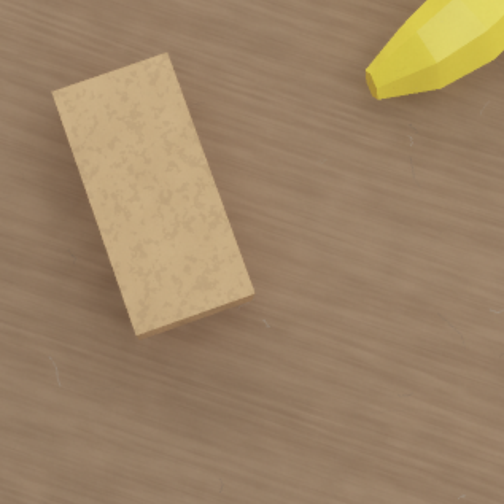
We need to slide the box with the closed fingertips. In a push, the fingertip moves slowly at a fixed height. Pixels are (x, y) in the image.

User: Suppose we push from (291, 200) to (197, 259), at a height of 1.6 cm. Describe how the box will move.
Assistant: It slides, and turns clockwise by about 25° (seen from above).
